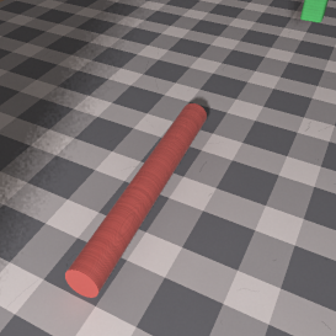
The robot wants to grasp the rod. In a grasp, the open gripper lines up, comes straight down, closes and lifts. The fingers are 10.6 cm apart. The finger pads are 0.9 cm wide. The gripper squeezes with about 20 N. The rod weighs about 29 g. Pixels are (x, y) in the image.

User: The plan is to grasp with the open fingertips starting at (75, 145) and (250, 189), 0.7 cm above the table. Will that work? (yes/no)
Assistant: yes
